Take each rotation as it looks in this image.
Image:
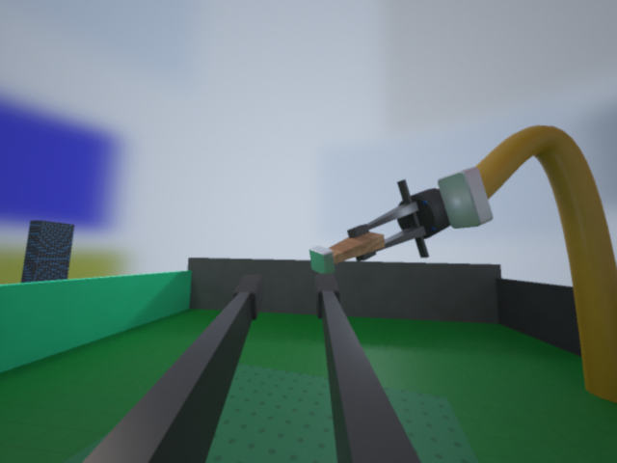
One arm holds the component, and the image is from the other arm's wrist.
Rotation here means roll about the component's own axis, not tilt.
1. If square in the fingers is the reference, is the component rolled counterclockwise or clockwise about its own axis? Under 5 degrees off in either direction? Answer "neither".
Clockwise
